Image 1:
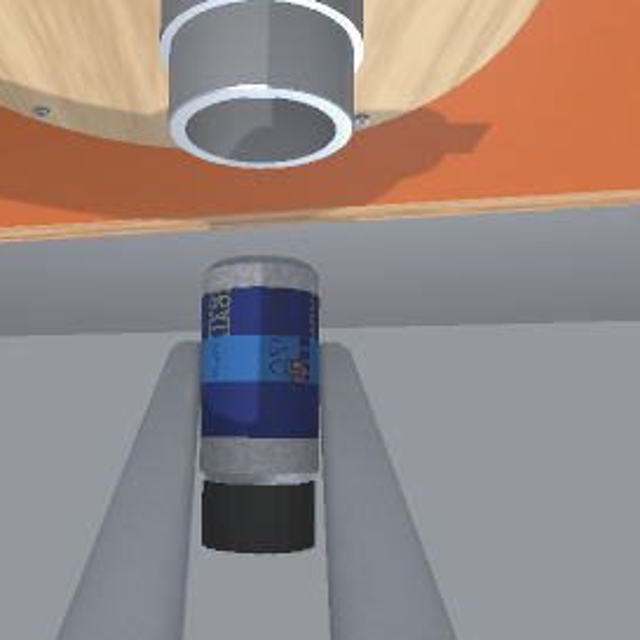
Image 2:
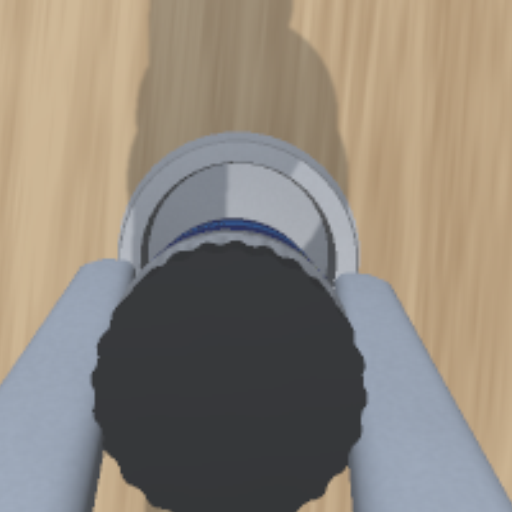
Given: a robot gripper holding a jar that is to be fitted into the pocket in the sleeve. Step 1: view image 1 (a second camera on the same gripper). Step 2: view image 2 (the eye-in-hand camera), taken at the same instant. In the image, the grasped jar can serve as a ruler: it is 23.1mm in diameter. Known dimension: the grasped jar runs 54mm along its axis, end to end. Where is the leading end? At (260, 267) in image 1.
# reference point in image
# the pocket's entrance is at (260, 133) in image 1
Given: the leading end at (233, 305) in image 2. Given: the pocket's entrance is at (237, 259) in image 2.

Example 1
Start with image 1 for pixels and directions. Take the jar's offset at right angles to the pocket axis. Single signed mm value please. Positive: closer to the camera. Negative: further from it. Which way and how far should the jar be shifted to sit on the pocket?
-4
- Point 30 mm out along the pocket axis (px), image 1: (259, 275)
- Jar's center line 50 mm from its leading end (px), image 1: (258, 522)
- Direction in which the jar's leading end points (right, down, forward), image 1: [0.01, -1.00, 0.08]
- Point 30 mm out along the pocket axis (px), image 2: (237, 278)
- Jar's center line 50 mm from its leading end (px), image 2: (228, 378)
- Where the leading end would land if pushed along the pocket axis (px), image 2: (234, 282)
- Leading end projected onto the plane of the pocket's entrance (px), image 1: (262, 125)
